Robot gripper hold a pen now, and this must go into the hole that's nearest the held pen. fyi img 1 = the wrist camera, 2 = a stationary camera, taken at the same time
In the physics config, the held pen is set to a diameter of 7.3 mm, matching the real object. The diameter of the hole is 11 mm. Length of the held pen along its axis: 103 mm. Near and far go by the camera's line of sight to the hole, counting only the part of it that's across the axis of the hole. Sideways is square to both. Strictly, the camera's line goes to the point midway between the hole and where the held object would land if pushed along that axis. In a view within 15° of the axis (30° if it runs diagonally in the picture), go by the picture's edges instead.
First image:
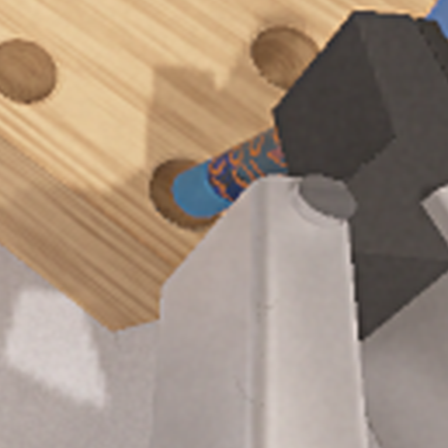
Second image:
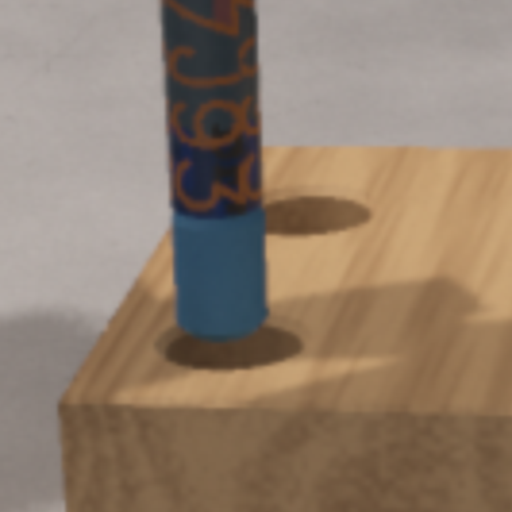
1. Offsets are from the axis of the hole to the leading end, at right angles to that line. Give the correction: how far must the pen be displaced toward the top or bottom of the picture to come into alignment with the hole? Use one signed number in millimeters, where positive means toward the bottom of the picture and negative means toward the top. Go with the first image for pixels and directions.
-1 mm
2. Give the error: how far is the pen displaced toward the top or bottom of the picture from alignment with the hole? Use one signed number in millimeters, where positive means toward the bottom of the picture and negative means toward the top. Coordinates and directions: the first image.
+1 mm
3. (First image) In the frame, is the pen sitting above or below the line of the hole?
Below
